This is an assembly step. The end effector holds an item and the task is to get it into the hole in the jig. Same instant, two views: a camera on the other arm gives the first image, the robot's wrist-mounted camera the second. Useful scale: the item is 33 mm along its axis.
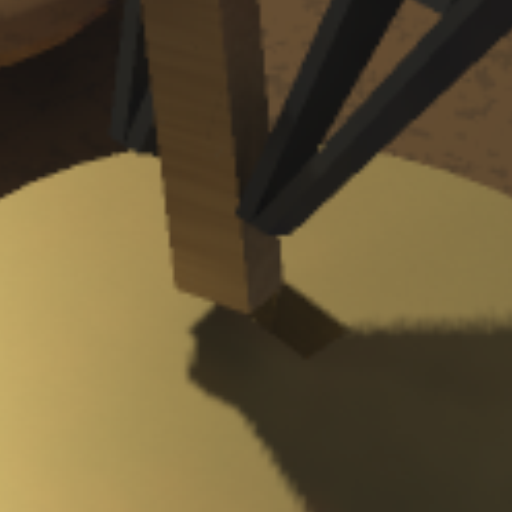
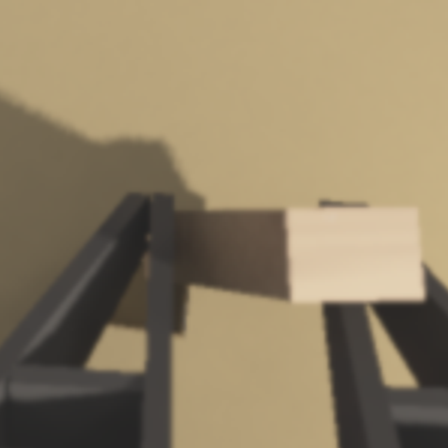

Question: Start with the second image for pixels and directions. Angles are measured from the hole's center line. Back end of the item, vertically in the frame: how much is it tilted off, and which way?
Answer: 2°, down
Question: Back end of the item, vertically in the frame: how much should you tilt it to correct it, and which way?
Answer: 2°, up
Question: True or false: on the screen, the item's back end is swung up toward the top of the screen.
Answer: False
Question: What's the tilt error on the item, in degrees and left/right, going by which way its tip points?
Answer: 14° left
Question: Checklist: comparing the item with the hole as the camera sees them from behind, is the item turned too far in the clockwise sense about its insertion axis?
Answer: No
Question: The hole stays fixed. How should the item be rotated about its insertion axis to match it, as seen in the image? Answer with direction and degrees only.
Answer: clockwise 9 degrees
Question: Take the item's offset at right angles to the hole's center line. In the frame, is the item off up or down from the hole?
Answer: up
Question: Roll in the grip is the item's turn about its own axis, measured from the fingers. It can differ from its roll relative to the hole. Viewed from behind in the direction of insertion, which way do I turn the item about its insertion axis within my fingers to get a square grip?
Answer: Clockwise
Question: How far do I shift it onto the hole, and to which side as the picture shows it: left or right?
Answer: 4.4 mm to the left
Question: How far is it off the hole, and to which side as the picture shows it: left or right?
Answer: 4.4 mm to the right
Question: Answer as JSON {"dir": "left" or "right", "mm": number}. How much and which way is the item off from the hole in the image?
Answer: {"dir": "right", "mm": 4.4}
